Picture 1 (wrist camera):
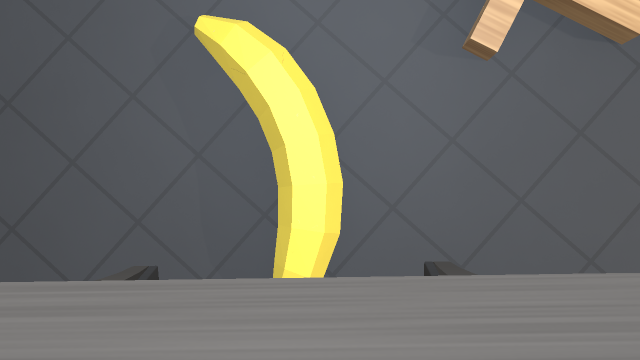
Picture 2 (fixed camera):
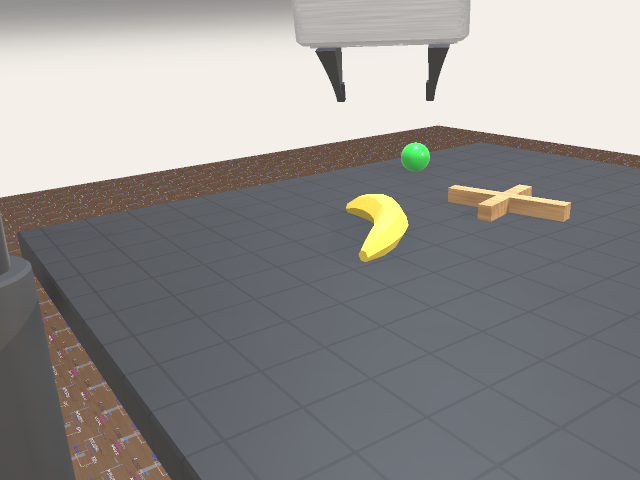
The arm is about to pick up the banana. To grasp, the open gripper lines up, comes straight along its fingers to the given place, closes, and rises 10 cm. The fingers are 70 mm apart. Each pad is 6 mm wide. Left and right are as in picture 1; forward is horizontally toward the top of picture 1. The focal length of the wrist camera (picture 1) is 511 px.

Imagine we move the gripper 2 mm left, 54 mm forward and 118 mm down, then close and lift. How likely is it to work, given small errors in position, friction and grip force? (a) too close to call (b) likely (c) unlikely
a

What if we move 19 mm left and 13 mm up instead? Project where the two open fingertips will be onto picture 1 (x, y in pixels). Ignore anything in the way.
[65, 283] and [355, 278]
